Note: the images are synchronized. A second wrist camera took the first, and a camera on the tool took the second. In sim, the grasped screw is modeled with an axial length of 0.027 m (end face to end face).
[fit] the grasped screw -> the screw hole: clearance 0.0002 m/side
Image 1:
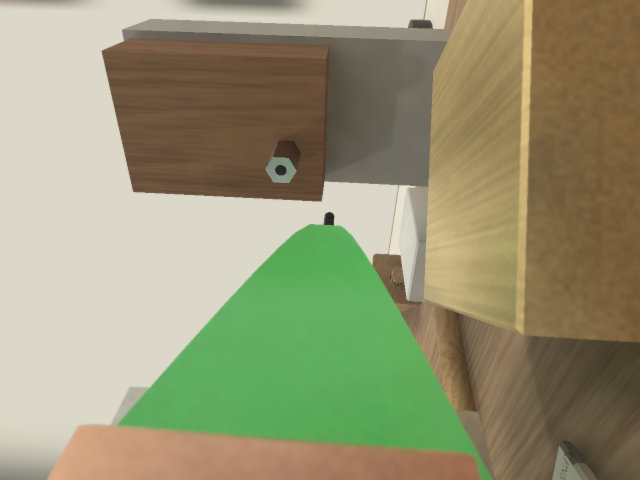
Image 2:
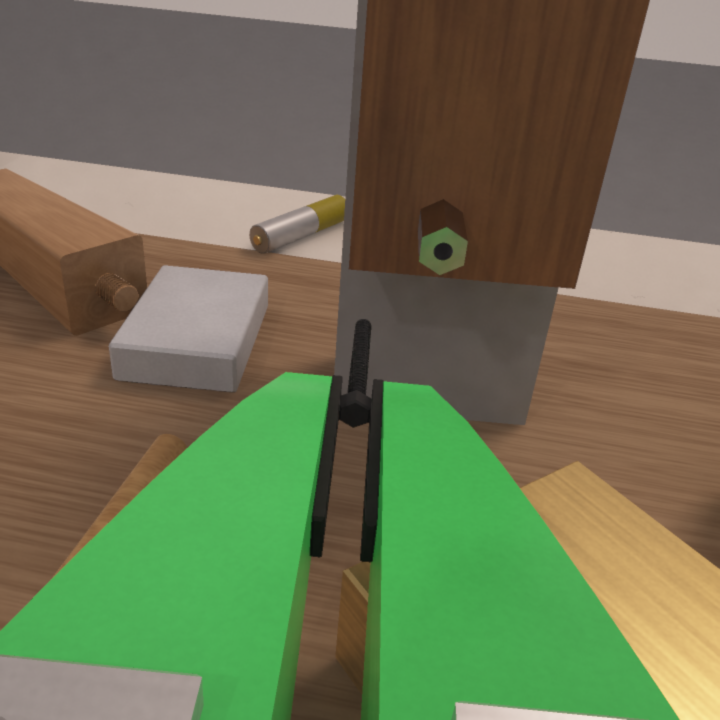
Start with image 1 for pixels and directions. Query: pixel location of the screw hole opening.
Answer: (280, 170)

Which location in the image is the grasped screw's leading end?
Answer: (329, 216)

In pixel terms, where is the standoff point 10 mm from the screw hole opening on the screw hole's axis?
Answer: (275, 185)

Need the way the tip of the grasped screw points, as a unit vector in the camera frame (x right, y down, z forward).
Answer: [0.06, -0.55, 0.83]

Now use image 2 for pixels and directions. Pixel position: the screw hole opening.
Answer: (443, 251)

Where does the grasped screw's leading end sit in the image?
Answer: (363, 325)

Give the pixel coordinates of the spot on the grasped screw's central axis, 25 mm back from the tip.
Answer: (355, 408)

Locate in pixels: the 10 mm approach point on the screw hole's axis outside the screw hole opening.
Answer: (445, 277)

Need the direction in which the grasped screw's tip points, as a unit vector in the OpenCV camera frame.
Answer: [0.07, -0.55, 0.83]

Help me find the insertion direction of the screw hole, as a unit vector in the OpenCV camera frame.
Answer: [0.06, -0.54, 0.84]

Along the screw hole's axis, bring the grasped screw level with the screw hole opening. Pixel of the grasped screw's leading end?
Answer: (364, 317)

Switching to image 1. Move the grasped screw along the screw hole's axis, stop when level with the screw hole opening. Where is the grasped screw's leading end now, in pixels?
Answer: (329, 211)

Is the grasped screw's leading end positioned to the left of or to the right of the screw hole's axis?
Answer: Right

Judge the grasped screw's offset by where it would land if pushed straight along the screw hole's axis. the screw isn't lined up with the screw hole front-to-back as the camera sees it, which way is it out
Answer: back, away from the camera

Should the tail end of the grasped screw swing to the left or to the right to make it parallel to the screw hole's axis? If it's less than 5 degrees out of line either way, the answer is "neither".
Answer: neither
